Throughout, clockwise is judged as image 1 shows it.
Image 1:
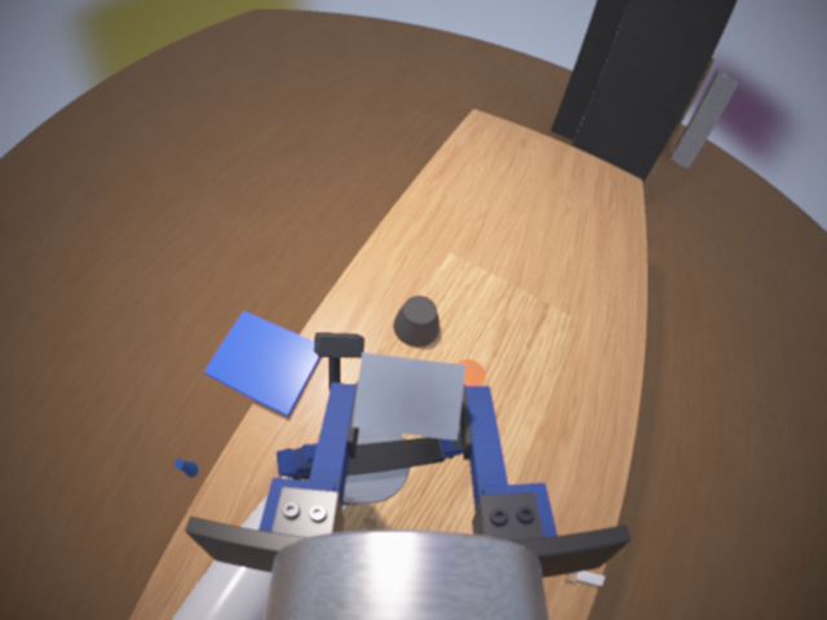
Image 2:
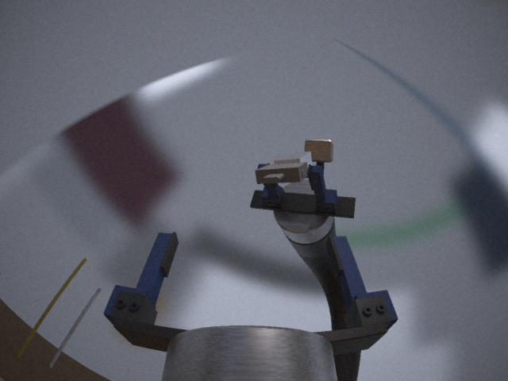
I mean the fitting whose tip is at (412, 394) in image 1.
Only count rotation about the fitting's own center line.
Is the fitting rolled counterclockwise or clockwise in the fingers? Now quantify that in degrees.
Clockwise, 6.1 degrees

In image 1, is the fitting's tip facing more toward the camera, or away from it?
Away
